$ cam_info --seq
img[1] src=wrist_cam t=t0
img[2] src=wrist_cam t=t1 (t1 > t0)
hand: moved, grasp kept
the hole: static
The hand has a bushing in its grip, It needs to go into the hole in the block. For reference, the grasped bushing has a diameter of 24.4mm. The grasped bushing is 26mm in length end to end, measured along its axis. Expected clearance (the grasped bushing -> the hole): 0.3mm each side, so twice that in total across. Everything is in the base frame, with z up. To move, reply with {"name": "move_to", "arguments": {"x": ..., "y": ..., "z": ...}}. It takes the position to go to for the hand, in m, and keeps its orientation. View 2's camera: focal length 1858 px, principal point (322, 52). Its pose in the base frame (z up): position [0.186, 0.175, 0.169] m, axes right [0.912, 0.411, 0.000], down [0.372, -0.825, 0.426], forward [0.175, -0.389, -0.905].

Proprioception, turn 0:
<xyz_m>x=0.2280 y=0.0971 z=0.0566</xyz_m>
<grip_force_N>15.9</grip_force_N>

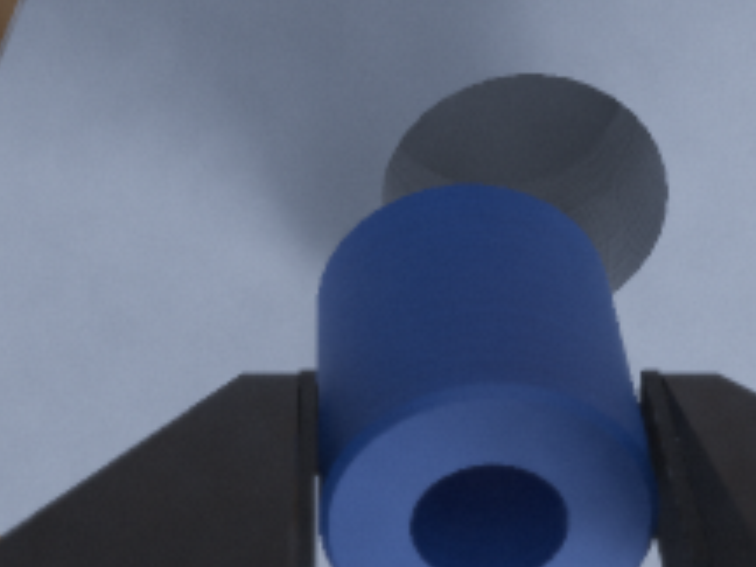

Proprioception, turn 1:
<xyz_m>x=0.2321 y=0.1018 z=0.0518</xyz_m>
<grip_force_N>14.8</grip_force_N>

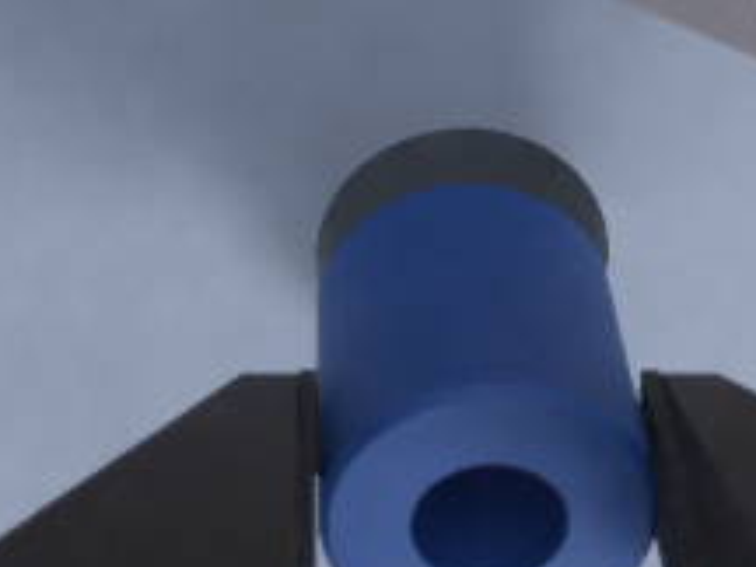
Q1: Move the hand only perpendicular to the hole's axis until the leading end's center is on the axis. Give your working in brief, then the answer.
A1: Now at x=0.2321 y=0.1018 z=0.0518
Move by x=-0.0004 y=0.0015 z=0.0000
x: 0.2321 - 0.0004 = 0.2317
y: 0.1018 + 0.0015 = 0.1033
z: 0.0518 + 0.0000 = 0.0518
Final answer: {"name": "move_to", "arguments": {"x": 0.2317, "y": 0.1033, "z": 0.0518}}
